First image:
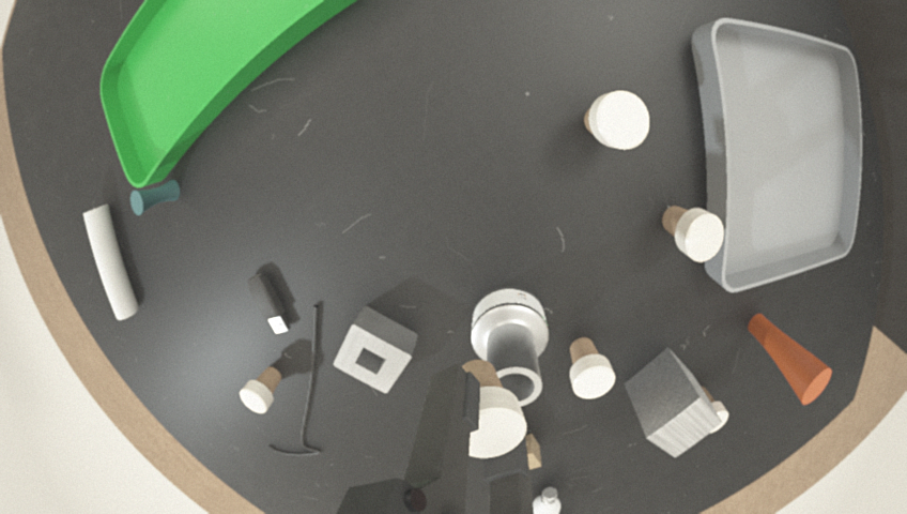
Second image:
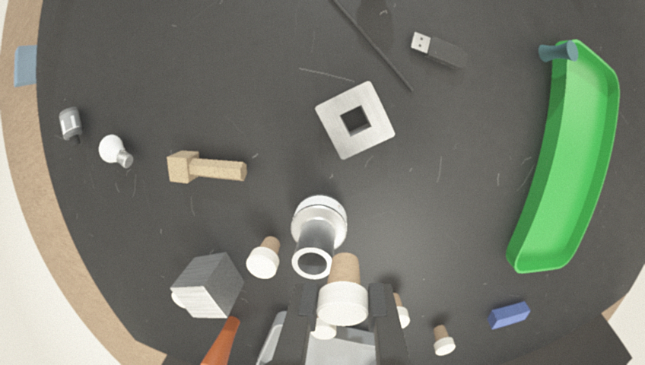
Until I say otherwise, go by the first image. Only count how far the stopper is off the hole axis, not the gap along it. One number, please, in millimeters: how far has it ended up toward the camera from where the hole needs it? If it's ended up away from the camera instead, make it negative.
+13.3 mm

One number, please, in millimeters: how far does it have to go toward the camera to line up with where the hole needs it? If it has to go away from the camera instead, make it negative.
-13.3 mm

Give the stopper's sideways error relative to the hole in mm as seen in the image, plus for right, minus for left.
-15.3 mm

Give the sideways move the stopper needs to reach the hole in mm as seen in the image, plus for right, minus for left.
+15.3 mm

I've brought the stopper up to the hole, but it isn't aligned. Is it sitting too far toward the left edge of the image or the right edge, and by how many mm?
The left edge, 15.3 mm

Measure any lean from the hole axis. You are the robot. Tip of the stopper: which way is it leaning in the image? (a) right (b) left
b

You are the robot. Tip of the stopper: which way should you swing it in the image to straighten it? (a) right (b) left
a

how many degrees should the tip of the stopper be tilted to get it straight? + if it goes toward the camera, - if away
+4°
